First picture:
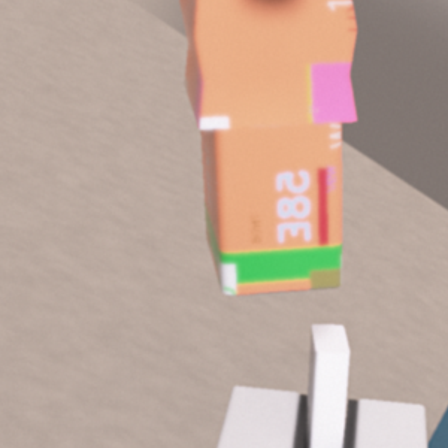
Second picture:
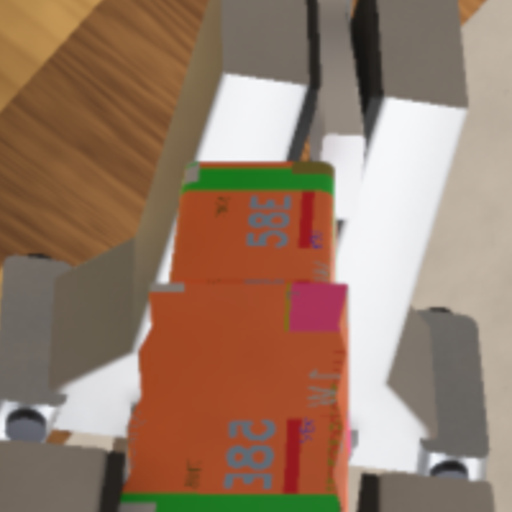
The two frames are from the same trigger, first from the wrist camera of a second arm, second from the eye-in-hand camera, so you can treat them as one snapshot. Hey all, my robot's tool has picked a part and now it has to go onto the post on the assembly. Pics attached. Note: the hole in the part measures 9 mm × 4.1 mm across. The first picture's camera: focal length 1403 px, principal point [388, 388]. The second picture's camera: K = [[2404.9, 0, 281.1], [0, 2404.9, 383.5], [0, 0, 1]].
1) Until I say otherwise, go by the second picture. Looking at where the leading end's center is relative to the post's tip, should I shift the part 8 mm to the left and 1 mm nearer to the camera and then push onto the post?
No. That move goes the wrong way. Swing the part's tail end 5° to the right and 2° nearer to the camera, pivoting on its leading end. Roll it 6° clockwise, as seen from its tail end. Shift the part 8 mm to the right and 1 mm nearer to the camera. Then push it straight on.
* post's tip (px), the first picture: [330, 338]
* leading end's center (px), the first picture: [272, 261]
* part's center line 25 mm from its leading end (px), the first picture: [265, 41]
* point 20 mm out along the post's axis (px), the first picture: [341, 174]
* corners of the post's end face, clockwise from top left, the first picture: [311, 324], [343, 325], [349, 353], [316, 352]
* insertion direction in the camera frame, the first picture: [-0.08, 0.91, 0.40]
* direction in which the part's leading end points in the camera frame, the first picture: [-0.01, 0.89, 0.46]
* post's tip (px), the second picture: [340, 177]
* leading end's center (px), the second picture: [262, 246]
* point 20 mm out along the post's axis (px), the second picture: [353, 293]
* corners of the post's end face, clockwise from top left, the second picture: [323, 134], [365, 136], [356, 219], [315, 217]
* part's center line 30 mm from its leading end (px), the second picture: [243, 457]
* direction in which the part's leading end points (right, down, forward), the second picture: [0.04, -0.60, 0.80]
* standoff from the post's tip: 10 mm
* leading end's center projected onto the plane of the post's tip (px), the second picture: [258, 191]
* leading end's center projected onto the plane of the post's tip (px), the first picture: [268, 342]

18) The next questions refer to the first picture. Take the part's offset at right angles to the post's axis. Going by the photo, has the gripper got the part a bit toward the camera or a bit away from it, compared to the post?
A bit toward the camera, 2 mm.

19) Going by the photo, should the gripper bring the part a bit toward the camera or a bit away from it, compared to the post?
A bit away from the camera, 2 mm.
